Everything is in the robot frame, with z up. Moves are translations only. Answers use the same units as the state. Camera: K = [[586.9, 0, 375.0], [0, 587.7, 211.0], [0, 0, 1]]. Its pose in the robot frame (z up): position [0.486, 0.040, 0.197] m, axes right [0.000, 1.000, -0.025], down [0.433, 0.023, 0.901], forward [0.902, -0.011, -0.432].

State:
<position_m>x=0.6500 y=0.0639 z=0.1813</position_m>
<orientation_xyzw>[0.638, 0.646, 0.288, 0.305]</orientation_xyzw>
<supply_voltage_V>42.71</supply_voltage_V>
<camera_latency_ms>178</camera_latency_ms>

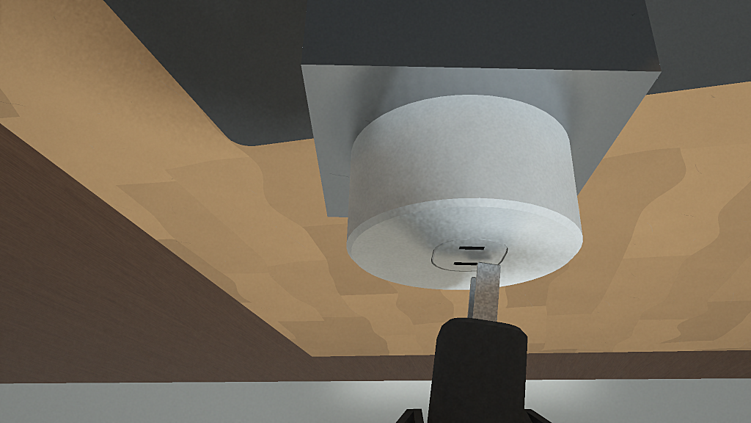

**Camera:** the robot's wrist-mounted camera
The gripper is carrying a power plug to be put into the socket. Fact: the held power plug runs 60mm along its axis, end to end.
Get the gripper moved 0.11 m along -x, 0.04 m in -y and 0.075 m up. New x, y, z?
x=0.5400 y=0.0239 z=0.2563
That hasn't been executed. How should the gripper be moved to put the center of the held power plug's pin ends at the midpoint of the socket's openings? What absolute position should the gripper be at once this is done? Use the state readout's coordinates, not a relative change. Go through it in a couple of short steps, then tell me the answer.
Now at x=0.6500 y=0.0639 z=0.1813
Move by x=0.0011 y=-0.0045 z=-0.0050
x: 0.6500 + 0.0011 = 0.6511
y: 0.0639 - 0.0045 = 0.0594
z: 0.1813 - 0.0050 = 0.1763
So: x=0.6511 y=0.0594 z=0.1763
